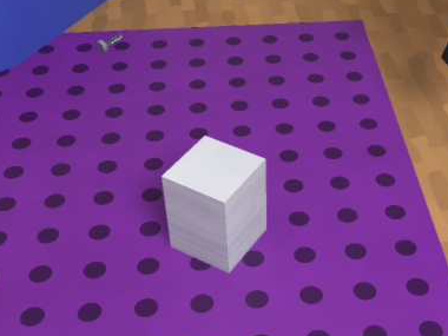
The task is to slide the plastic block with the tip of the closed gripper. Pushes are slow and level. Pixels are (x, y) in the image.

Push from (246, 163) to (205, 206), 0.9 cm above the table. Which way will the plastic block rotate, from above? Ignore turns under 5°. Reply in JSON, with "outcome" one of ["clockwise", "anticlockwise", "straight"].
{"outcome": "anticlockwise"}
